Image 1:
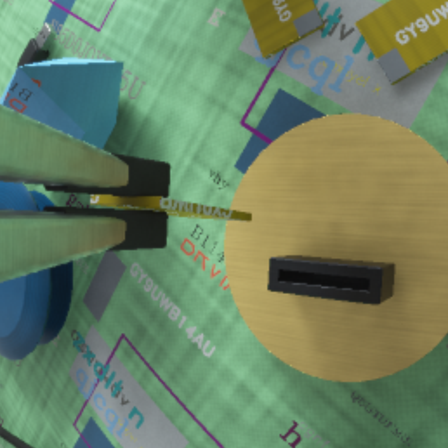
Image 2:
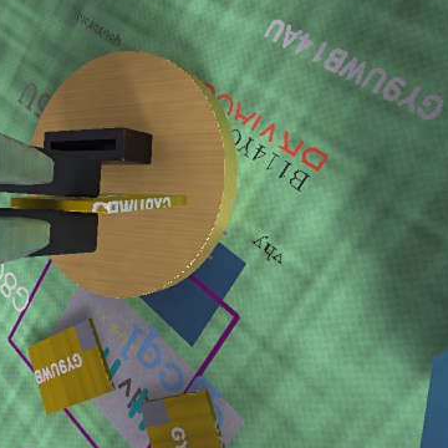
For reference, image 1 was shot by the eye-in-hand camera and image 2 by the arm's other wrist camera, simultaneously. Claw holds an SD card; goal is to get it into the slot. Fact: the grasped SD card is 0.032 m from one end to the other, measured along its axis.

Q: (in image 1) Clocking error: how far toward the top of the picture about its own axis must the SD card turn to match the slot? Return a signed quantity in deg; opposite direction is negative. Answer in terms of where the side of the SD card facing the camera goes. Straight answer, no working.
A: 0

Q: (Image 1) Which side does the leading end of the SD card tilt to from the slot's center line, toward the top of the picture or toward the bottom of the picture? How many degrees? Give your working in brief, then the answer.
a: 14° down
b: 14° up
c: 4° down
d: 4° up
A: Leading end at (215, 215)
30 mm back along its center line: (129, 201)
If it were straight, that would be at (133, 210)
The difference has a component of 8.8 px toward the top of the picture
At about 4.6 px/mm, that's 8.8 / 4.6 = 1.9 mm
Its back end leans asin(1.9 / 30) = 4° that way, so its leading end points toward the bottom of the picture
Answer: c

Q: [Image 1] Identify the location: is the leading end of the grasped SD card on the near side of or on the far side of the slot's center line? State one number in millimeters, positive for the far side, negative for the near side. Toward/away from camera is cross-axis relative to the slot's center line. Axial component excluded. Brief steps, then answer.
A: Image 1: leading end at (215, 215), slot at (321, 280)
Image 2: leading end at (143, 198), slot at (81, 145)
Let g be the gap along the axis, d the offset away from image 1's camera, and s the offset downward in image 1
s ≈ -18.4 mm
In image 1 it looks 23.1 mm out along the axis: 0.39 g + 0.9 d + 0.19 s = 23.1
In image 2 it looks -17.0 mm out along the axis: 0.67 g - 0.71 d + 0.21 s = -17.0
Solving: g = 8.0 mm, d = 26.1 mm
Answer: 26.1

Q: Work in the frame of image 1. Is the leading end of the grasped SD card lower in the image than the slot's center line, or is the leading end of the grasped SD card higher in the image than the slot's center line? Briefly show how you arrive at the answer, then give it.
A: Leading end at (215, 215), slot at (321, 280)
Gap along the axis ≈ 8.0 mm
Pushed straight in, it lands at (231, 216)
Its miss has a component of 69.2 px toward the top of the picture
Scale that way ≈ 3.76 px/mm
Offset = 69.2 / 3.76 = 18.4 mm
Answer: Higher
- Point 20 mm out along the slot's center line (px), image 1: (285, 289)
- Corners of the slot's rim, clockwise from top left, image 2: (50, 141), (115, 138), (114, 149), (49, 151)
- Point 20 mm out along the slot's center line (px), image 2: (28, 136)
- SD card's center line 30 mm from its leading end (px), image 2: (62, 204)
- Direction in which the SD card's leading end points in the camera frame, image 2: [0.47, -0.01, 0.88]
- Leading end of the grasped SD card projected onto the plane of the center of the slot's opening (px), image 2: (161, 199)

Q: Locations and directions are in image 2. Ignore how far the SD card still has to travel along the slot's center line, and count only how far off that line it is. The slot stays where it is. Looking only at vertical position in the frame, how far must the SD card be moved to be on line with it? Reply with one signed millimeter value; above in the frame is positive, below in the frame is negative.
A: +12.3 mm

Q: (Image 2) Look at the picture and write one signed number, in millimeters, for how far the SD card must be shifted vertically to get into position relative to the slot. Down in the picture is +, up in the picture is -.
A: -12.3 mm

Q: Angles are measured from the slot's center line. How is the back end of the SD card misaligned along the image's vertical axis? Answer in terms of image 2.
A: Tilted down

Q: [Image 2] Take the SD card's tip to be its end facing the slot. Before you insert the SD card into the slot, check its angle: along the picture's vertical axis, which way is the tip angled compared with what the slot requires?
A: Up
